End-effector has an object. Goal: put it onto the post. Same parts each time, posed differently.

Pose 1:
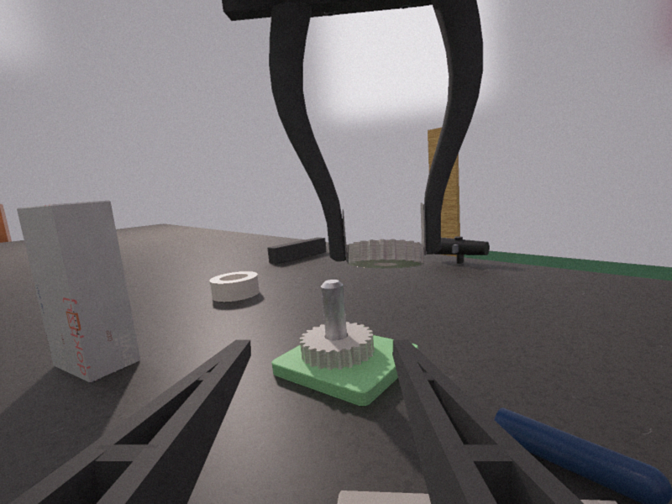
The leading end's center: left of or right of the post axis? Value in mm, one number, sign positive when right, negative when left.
26
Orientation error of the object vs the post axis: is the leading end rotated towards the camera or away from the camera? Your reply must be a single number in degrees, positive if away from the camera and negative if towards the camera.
-19.2
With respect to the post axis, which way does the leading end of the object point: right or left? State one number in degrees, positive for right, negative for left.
-4.5
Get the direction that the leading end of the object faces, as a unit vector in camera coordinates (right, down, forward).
[-0.01, 0.99, -0.15]
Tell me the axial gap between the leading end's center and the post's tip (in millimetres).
6 mm

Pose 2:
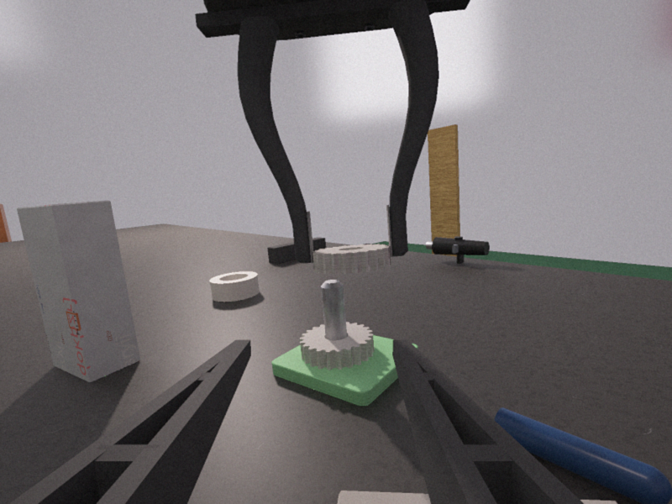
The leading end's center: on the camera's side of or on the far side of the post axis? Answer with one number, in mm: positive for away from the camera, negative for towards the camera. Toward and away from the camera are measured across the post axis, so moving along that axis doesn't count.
-2
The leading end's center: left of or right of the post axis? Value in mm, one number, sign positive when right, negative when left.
10
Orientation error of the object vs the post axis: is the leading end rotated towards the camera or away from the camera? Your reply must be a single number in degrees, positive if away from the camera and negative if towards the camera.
-4.1
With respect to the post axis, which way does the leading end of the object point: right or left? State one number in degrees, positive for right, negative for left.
0.0
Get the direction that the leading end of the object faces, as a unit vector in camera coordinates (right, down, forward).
[0.08, 0.99, 0.11]
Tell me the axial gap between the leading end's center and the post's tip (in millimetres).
7 mm

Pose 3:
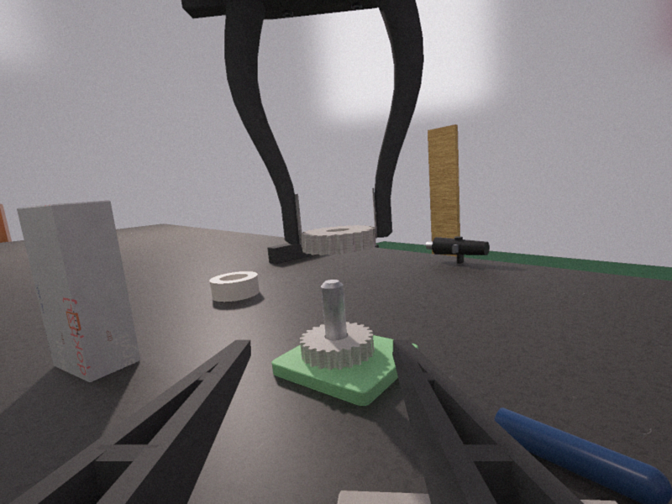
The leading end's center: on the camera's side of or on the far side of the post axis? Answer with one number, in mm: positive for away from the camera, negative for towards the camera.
7
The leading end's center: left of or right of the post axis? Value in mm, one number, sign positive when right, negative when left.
5
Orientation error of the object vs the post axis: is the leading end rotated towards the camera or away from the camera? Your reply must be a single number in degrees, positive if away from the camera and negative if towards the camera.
0.0
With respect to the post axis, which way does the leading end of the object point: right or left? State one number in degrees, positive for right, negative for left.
0.0
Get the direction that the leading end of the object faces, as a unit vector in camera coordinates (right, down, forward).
[0.08, 0.98, 0.18]
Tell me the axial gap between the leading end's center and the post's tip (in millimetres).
15 mm

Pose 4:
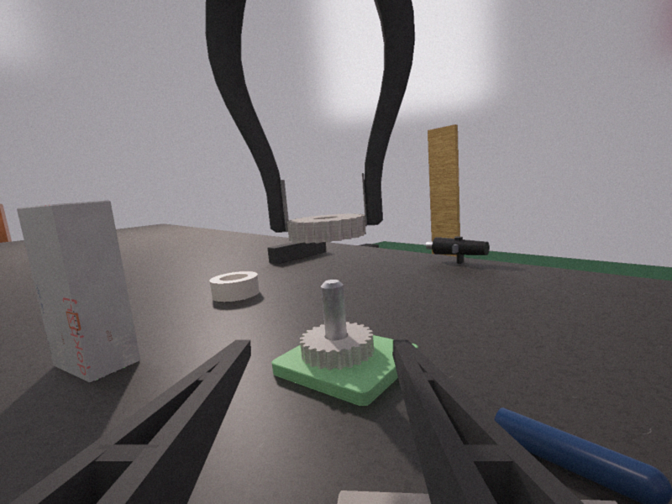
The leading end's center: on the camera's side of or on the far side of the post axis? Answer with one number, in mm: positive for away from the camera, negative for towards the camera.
0
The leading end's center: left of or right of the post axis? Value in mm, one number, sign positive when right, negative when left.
0
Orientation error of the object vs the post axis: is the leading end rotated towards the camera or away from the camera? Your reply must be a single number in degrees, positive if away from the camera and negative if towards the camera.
0.2
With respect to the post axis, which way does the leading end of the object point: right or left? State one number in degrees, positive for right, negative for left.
0.0
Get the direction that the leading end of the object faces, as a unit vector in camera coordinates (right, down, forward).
[0.08, 0.98, 0.18]
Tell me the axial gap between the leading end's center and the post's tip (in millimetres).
22 mm

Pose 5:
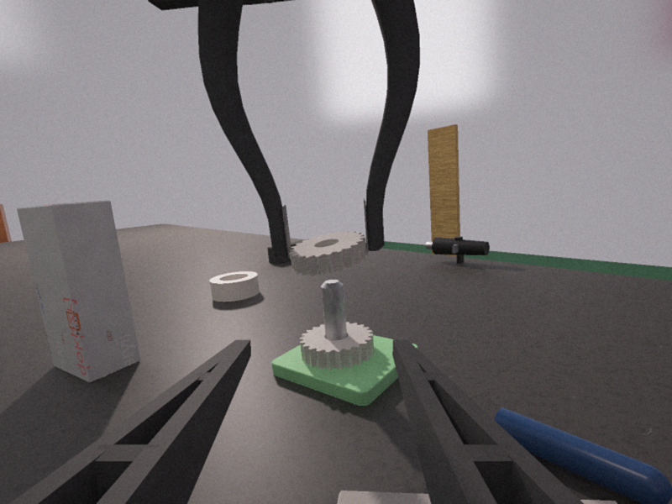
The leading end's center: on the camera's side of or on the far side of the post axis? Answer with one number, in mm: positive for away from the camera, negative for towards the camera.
0
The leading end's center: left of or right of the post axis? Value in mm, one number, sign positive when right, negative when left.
0
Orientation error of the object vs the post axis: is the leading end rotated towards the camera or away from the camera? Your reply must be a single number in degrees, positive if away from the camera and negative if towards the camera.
7.2
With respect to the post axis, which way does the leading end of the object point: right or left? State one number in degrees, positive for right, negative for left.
7.3
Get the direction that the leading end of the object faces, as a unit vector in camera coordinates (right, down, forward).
[0.20, 0.93, 0.30]
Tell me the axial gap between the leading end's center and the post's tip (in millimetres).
10 mm

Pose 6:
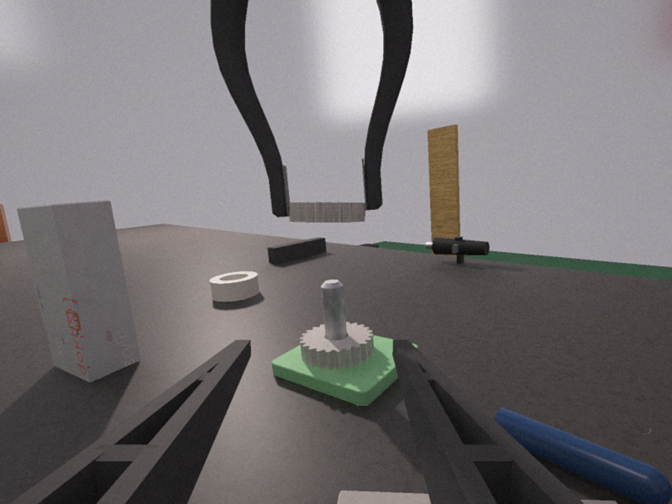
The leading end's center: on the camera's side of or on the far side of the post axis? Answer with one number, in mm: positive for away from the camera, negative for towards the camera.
5
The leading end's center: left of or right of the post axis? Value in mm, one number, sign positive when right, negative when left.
0
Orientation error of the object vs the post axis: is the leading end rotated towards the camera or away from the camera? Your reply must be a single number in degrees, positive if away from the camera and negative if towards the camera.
-3.2
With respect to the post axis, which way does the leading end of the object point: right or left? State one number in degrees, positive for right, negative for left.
-4.8
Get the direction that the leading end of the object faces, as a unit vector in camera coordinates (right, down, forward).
[0.00, 0.99, 0.12]
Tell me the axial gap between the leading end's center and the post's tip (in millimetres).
28 mm

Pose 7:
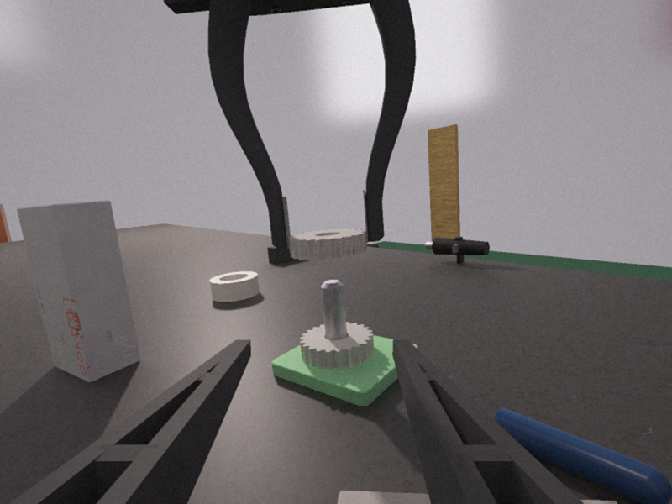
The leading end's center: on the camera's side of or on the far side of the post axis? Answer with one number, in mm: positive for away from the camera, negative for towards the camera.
0
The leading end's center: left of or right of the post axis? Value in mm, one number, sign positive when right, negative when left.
0
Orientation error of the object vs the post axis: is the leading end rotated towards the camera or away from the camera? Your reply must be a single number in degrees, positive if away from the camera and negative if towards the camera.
0.0
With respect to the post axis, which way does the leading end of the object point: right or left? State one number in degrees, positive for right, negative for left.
0.0
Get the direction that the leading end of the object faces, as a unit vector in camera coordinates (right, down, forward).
[0.08, 0.98, 0.18]
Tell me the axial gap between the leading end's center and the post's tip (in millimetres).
14 mm

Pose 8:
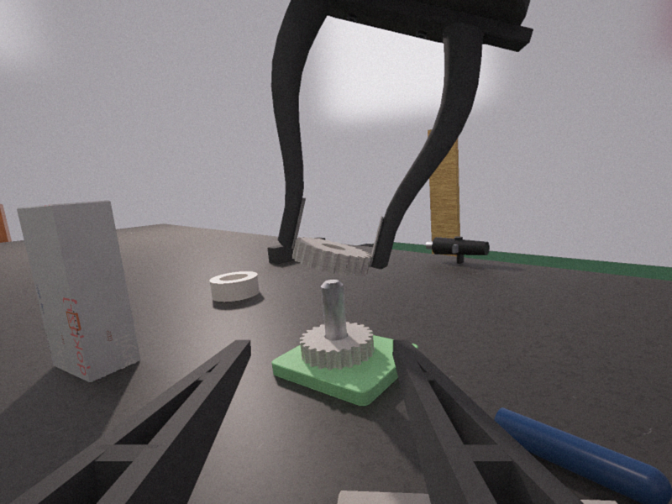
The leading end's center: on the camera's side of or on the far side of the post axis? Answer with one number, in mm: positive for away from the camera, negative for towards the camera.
-2
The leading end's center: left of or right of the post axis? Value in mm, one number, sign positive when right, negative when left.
0
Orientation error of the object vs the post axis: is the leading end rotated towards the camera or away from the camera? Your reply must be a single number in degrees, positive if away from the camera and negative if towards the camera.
-0.3
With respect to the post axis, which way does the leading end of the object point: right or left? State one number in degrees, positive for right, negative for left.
-17.9
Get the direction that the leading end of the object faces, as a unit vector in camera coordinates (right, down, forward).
[-0.23, 0.96, 0.16]
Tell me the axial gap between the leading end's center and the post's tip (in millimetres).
9 mm
